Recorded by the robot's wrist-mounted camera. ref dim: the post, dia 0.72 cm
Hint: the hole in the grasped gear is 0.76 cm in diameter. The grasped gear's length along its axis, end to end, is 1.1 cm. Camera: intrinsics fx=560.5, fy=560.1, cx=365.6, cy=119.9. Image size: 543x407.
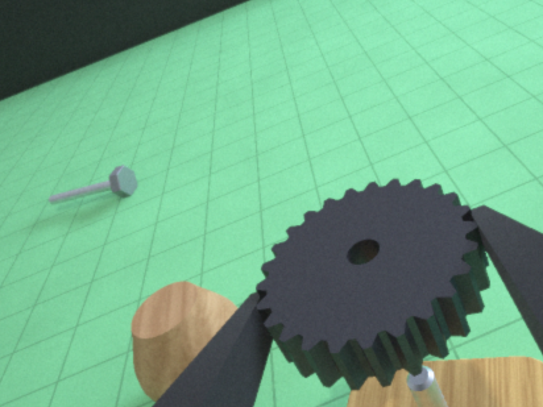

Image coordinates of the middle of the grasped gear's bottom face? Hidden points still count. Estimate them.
(379, 287)
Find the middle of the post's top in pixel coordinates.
(418, 375)
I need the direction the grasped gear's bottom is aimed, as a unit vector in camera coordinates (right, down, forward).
[0.32, 0.83, 0.46]
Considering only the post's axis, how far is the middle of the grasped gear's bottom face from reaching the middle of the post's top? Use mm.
32.4 mm
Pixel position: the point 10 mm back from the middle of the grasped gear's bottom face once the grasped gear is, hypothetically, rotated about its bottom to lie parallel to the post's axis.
(365, 256)
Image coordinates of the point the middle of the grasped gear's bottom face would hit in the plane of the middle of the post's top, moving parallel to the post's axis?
(419, 375)
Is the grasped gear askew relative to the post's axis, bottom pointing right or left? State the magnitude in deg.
0°
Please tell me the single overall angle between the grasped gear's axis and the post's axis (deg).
0
